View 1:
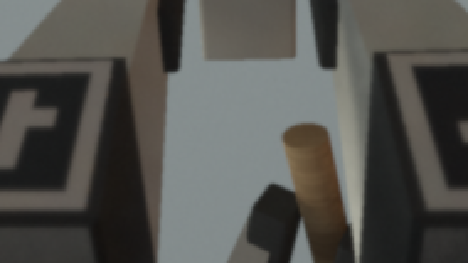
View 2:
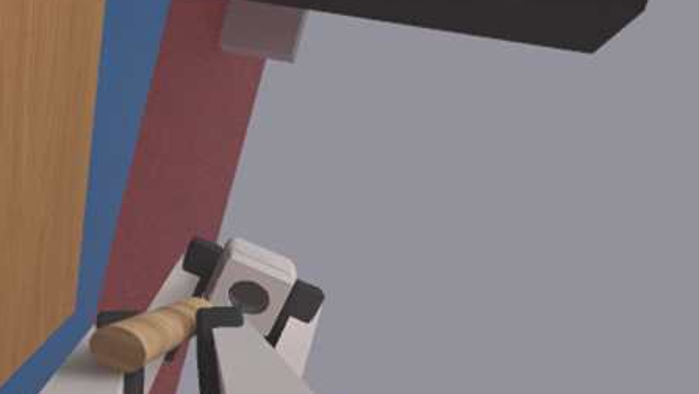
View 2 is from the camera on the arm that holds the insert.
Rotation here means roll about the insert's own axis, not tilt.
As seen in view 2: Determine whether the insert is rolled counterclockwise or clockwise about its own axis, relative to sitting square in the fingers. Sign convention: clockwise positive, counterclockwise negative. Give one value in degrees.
20
